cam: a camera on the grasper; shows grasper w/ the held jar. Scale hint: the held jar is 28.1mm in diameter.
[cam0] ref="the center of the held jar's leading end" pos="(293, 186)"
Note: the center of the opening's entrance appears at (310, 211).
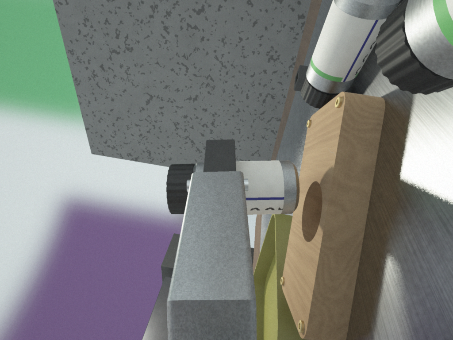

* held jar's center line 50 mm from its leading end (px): (198, 188)
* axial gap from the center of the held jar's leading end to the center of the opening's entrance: 12.1 mm
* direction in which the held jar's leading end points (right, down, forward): [1.00, -0.02, -0.02]
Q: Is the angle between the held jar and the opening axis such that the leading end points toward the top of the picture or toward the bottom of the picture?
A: up
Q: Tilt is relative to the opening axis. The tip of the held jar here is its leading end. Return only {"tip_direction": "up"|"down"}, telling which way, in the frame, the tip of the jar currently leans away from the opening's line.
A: {"tip_direction": "up"}
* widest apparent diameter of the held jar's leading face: 46 px
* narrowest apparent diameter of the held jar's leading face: 11 px
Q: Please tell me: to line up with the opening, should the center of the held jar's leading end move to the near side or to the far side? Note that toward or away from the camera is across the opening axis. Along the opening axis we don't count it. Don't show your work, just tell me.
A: far side
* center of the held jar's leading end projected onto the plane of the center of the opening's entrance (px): (316, 190)
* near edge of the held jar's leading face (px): (299, 186)
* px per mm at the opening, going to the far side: 0.6
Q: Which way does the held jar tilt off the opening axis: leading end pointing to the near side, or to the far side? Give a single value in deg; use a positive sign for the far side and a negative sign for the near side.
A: 1
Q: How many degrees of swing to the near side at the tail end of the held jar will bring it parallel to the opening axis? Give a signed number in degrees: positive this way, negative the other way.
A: -1
